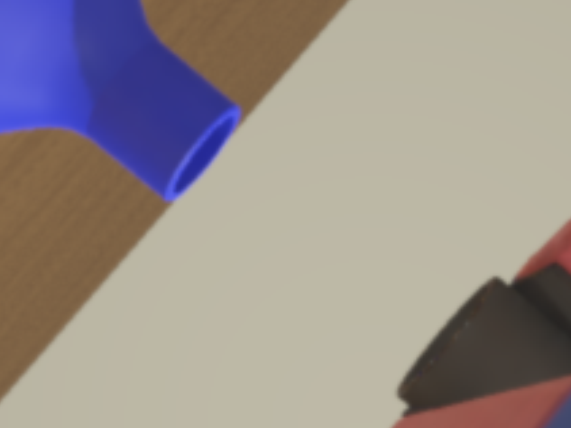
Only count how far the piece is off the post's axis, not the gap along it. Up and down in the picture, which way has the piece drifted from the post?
Up
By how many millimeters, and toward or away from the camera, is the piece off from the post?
12.0 mm toward the camera.
